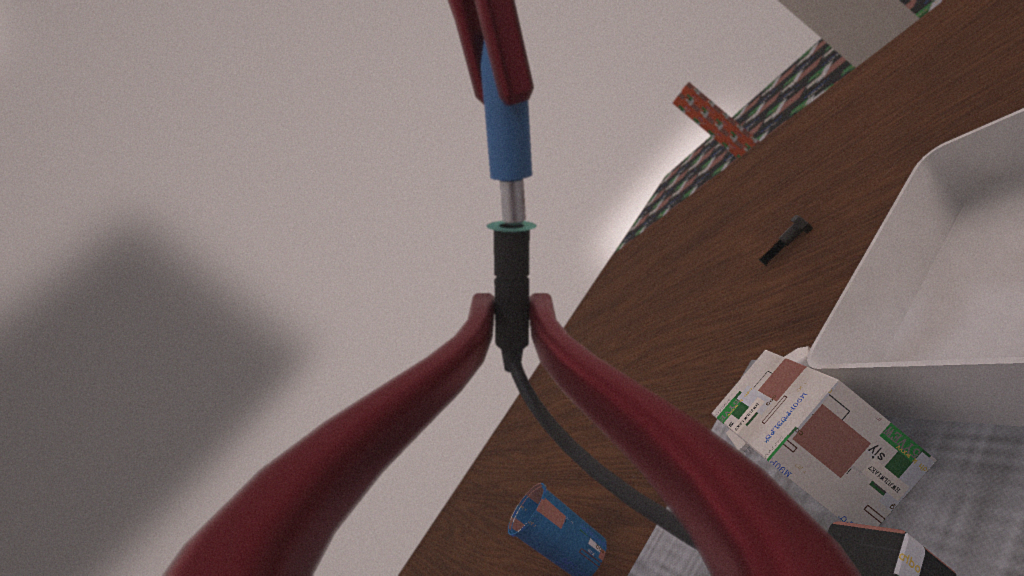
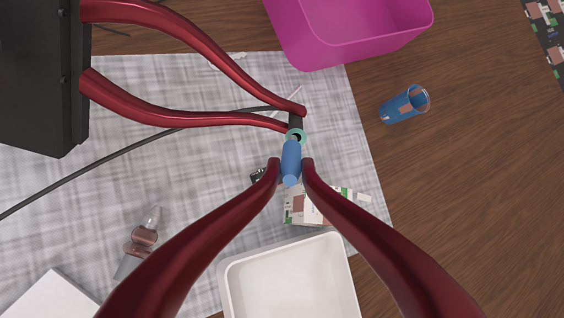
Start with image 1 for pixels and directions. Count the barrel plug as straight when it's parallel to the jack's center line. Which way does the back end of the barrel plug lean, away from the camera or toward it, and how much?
Toward the camera, 3 degrees.

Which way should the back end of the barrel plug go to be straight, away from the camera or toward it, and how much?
Away from the camera, 3 degrees.

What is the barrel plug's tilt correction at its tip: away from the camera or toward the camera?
The tip needs 3° toward the camera.

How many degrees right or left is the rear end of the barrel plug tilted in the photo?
4° left.

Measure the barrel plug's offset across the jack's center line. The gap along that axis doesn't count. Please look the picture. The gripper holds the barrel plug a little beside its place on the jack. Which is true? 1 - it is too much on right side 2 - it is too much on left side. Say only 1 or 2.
1

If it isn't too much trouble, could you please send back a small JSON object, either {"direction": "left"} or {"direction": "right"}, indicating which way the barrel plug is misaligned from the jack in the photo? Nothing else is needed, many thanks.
{"direction": "right"}

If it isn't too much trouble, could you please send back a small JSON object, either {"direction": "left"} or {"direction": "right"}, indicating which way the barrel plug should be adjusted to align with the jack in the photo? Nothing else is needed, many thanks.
{"direction": "left"}

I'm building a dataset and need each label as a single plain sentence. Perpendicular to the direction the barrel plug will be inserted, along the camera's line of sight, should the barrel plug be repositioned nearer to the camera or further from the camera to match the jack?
It should be repositioned further from the camera.
